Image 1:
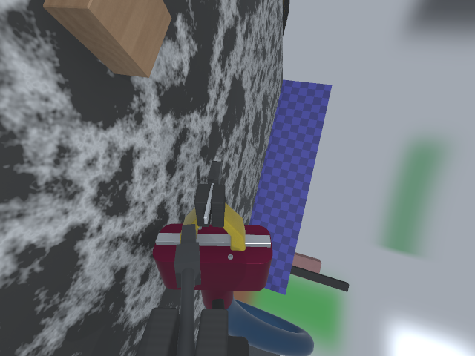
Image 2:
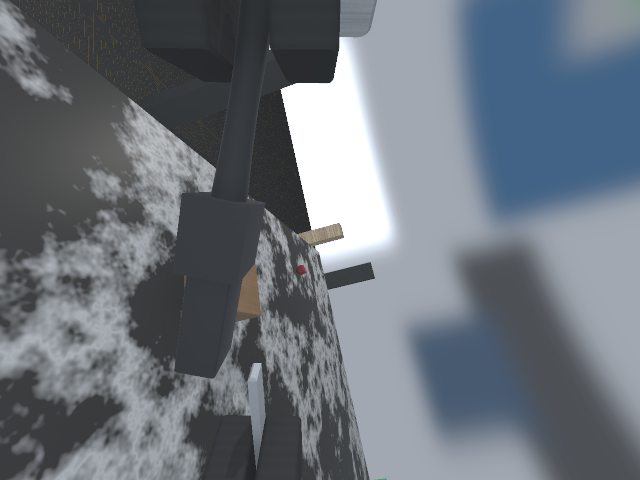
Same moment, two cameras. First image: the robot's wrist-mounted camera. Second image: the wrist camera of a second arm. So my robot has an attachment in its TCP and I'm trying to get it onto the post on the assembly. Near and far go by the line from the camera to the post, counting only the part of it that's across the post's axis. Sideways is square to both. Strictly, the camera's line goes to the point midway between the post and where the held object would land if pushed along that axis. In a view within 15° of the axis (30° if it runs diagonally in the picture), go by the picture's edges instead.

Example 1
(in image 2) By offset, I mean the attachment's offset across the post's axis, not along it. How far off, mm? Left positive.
10.8 mm
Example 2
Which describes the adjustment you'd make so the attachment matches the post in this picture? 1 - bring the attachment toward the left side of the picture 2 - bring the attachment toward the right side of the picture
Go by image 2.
2
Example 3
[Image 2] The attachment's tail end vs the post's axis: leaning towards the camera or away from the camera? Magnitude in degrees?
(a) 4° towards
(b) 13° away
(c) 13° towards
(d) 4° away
d
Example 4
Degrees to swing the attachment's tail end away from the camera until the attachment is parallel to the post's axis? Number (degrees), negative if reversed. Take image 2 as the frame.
-4
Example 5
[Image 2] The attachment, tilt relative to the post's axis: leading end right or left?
Left
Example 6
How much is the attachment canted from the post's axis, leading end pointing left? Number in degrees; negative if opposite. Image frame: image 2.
14
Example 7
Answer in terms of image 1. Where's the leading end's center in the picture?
(189, 232)
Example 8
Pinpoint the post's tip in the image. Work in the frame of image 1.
(205, 221)
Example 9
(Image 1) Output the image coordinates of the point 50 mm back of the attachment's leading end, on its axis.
(187, 295)
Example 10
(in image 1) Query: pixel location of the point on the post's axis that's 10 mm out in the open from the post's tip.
(203, 231)
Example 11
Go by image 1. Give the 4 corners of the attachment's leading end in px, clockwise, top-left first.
(182, 224), (195, 223), (196, 238), (183, 240)
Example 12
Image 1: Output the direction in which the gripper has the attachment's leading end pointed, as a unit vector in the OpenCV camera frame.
[-0.20, -0.34, 0.92]
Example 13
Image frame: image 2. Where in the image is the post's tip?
(254, 370)
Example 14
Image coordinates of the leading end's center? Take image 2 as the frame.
(204, 358)
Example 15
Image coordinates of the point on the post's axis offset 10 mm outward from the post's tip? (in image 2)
(251, 337)
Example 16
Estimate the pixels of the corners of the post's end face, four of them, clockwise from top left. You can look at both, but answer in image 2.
(254, 362), (258, 362), (254, 377), (250, 377)
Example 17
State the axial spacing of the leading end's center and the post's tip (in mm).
6.9 mm
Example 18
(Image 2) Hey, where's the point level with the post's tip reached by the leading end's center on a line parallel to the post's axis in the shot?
(208, 381)
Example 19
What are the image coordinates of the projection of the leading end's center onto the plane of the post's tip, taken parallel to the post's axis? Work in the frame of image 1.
(191, 225)
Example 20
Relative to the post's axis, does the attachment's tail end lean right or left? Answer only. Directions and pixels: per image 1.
Right
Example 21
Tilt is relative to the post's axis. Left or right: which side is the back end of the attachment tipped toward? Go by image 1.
Right
